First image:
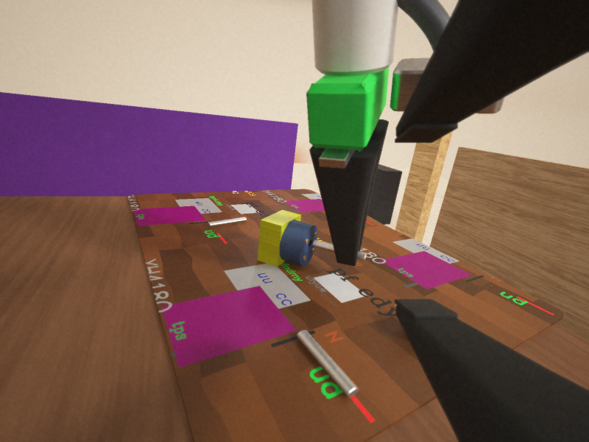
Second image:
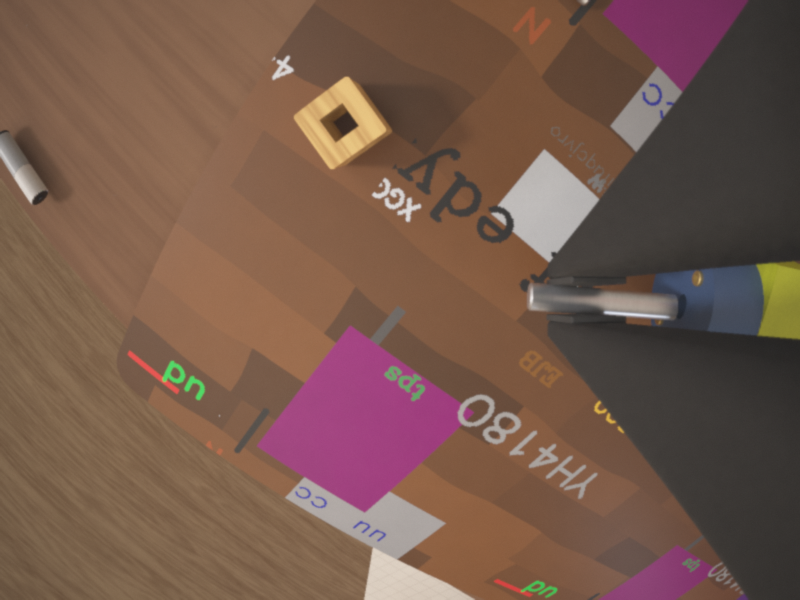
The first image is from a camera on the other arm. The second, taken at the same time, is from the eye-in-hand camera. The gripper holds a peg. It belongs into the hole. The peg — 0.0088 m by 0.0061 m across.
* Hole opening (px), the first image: (310, 243)
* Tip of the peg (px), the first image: (313, 242)
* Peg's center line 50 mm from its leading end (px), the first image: (361, 256)
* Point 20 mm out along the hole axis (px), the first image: (328, 248)
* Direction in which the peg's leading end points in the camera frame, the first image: [-0.90, -0.23, 0.37]
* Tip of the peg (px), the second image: (674, 307)
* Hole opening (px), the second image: (681, 306)
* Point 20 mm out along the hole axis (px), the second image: (632, 300)
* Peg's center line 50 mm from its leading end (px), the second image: (540, 297)
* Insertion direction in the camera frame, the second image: [0.99, 0.10, -0.05]
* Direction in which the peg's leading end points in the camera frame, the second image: [1.00, 0.07, -0.05]
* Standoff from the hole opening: 4 mm
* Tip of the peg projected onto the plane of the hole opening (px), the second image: (683, 308)
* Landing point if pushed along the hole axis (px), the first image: (310, 241)
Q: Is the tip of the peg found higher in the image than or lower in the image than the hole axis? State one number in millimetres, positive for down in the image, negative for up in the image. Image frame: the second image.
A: 1
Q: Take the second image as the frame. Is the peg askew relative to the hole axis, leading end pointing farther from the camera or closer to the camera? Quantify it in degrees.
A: 0°
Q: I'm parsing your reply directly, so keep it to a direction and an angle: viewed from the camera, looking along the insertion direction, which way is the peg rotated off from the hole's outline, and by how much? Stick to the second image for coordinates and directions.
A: counterclockwise 20°
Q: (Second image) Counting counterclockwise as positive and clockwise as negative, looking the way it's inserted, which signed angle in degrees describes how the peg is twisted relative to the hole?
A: 20°
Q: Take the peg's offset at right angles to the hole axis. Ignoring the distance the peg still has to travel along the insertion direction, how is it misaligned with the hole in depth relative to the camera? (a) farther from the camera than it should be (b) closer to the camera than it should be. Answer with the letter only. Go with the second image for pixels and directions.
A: b
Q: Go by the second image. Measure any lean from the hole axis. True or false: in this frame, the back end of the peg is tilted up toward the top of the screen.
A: False
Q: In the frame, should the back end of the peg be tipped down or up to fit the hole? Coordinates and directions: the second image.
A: up
